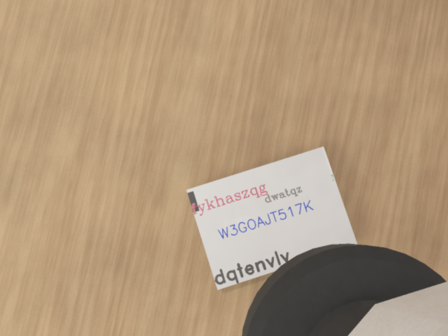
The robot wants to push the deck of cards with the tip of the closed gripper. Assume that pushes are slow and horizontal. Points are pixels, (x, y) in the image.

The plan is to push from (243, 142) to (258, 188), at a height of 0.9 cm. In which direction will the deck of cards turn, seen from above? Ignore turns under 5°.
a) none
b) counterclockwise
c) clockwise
a
